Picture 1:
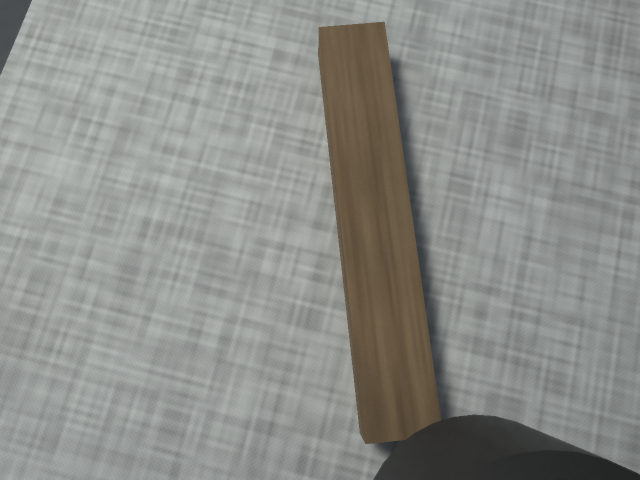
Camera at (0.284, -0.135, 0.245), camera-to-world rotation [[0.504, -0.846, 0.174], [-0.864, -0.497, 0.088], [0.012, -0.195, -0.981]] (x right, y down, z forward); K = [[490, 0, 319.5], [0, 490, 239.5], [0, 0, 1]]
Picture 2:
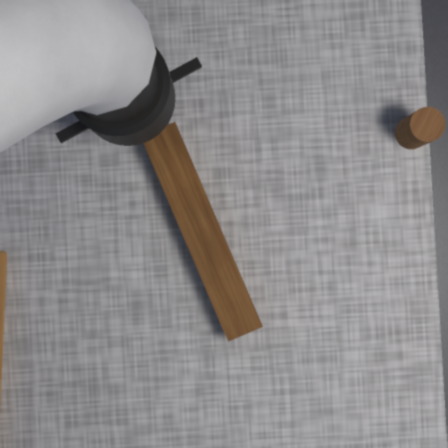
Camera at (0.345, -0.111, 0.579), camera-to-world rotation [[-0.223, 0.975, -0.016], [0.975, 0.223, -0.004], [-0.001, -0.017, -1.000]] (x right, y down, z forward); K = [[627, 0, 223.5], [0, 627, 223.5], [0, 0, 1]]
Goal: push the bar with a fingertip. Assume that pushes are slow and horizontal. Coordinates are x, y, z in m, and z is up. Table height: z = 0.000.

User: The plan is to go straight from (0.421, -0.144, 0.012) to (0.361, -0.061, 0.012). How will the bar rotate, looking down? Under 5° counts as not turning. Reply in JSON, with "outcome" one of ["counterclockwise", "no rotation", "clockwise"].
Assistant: {"outcome": "counterclockwise"}
